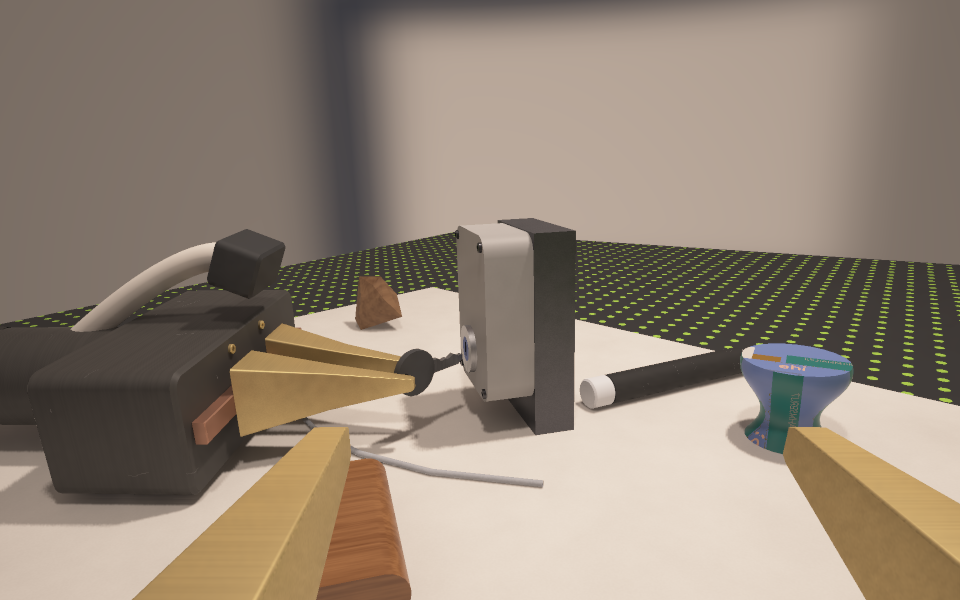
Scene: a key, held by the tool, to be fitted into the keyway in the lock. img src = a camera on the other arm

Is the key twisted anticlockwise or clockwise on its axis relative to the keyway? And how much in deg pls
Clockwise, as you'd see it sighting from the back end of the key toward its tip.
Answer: Hard to tell from this view: somewhere between 10° clockwise and 25° anticlockwise. I'd look again from closer, or from another side.
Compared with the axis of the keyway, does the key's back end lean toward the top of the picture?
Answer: no
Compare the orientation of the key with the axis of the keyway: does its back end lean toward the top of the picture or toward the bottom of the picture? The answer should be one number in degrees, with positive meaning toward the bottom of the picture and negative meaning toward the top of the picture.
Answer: 10
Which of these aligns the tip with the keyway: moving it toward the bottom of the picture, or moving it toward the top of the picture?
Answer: up
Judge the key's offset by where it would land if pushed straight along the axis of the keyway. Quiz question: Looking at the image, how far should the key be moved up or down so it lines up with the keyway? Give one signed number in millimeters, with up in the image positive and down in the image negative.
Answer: +3.2 mm
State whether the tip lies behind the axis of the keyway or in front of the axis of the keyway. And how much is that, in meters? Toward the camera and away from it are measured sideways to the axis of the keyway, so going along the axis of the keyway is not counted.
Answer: Unclear from this view: somewhere between 0.0050 m in front and 0.0070 m behind. A closer look or another angle would help.
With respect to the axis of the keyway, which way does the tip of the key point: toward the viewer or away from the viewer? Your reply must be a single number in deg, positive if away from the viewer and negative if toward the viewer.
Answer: 30
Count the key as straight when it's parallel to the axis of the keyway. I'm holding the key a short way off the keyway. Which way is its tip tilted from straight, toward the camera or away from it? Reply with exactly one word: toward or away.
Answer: away
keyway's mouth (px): (465, 348)
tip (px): (460, 355)
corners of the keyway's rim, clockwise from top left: (464, 340), (466, 342), (466, 356), (465, 354)
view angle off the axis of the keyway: 78°
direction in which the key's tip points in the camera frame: [0.70, -0.20, 0.69]
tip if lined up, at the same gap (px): (460, 349)
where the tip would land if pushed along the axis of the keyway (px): (465, 354)
